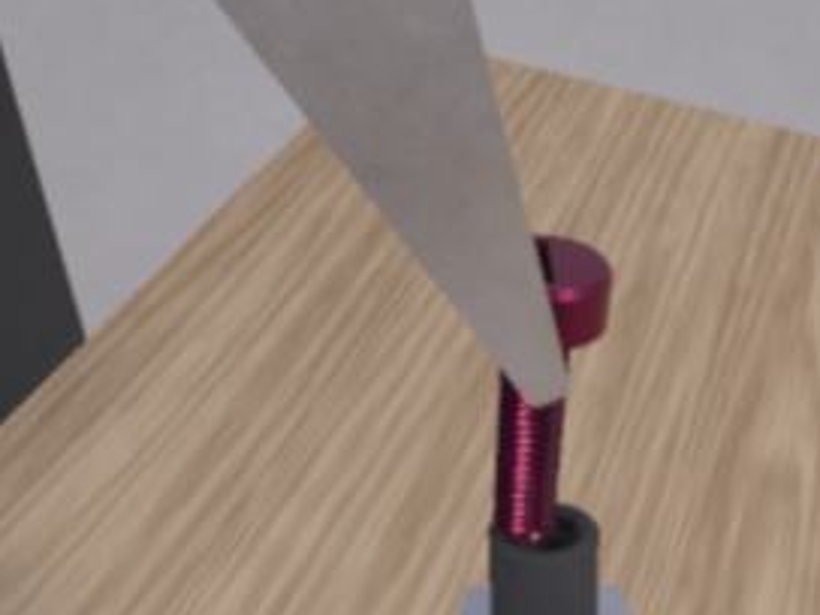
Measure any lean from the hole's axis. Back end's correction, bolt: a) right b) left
b
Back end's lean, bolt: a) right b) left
a
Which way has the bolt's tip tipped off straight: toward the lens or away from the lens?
Away from the lens, by 8°.
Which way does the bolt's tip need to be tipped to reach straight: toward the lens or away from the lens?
Toward the lens, by 8°.
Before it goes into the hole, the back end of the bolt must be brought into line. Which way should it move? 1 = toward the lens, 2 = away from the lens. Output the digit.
2
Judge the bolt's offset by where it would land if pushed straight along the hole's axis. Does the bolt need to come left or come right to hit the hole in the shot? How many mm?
Right, 2.4 mm
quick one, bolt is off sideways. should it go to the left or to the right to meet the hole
to the right
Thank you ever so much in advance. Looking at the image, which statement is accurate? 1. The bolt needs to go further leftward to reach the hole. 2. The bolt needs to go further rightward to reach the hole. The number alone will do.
2
